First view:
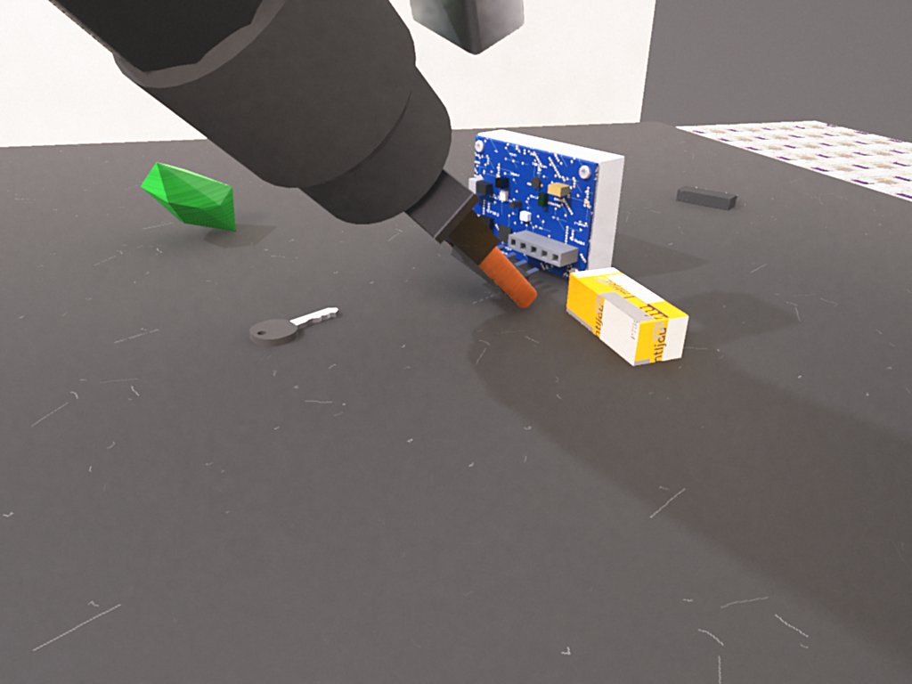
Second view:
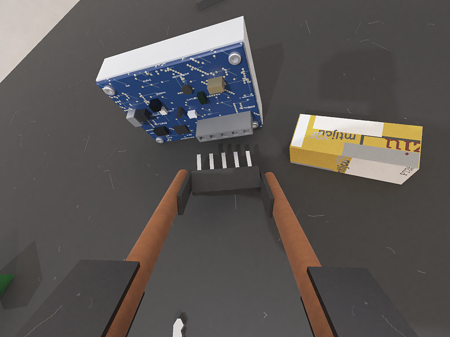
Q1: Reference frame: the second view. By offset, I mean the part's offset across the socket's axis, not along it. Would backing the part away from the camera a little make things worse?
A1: No
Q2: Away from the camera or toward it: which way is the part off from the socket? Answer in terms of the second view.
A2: toward
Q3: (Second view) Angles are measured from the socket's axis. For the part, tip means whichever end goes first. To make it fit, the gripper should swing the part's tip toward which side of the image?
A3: Right
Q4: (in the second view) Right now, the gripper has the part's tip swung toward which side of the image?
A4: Left
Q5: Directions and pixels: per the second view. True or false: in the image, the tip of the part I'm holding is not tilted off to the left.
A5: False
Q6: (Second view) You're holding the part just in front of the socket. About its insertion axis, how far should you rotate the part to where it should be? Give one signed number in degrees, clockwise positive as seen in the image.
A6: -18°
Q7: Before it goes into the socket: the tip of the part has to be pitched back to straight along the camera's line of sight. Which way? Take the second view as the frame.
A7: Toward the lens
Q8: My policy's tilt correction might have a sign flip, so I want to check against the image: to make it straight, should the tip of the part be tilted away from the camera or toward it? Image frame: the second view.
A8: The tip should be tilted toward the camera.
